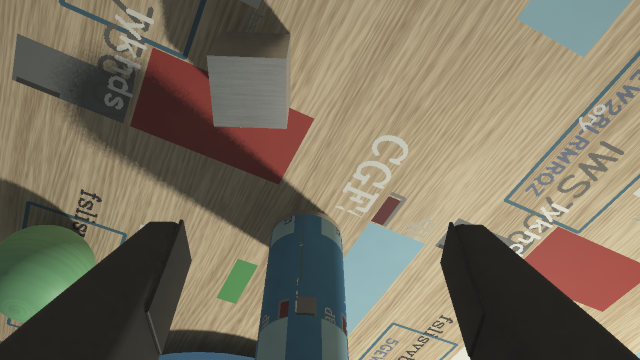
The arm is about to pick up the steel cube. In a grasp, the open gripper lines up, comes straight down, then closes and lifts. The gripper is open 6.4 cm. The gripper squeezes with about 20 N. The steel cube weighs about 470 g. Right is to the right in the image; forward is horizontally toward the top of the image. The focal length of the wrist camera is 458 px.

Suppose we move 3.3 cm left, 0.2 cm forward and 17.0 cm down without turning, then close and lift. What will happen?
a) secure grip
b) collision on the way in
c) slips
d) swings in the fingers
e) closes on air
a

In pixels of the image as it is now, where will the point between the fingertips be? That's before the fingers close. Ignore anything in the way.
(258, 28)

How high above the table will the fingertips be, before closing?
0.3 cm

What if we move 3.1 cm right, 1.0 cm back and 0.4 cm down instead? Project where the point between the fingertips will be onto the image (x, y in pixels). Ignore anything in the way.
(430, 258)

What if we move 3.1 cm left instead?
(191, 241)

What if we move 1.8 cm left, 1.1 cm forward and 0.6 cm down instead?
(243, 191)

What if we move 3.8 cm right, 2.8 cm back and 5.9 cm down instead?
(416, 192)

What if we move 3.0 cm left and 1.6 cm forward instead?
(184, 190)

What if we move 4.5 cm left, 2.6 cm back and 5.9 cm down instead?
(202, 187)

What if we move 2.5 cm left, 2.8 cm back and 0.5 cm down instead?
(232, 300)
